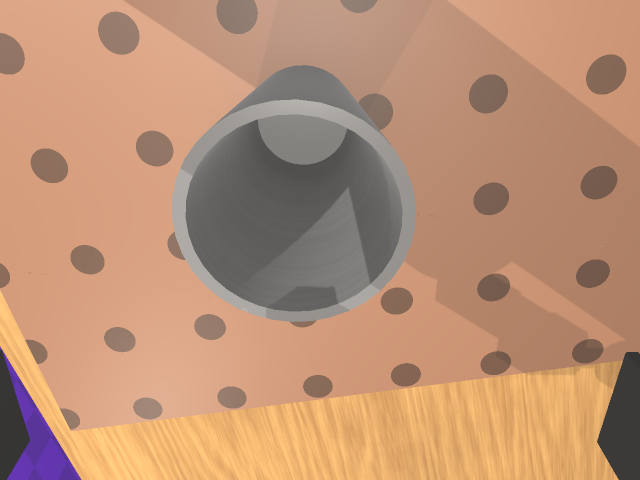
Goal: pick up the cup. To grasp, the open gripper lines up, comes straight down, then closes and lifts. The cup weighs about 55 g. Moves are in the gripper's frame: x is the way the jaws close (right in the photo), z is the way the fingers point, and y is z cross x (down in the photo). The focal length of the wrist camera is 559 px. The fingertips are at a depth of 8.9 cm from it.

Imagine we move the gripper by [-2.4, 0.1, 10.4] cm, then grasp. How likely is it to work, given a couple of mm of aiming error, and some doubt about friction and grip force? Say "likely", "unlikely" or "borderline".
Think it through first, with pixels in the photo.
Open fingertips: [96, 172] and [385, 174]
Their height above the table: 6.0 cm
Way in: a finger hits the cup at [405, 207].
Answer: unlikely

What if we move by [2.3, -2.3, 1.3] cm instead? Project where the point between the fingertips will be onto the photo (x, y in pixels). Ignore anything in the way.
[457, 230]

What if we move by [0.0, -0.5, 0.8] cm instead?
[315, 338]

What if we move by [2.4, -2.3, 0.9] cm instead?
[471, 242]

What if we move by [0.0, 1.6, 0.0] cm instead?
[314, 466]

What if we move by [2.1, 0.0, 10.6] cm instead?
[380, 169]

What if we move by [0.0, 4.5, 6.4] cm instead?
[315, 359]

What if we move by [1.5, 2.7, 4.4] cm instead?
[372, 356]
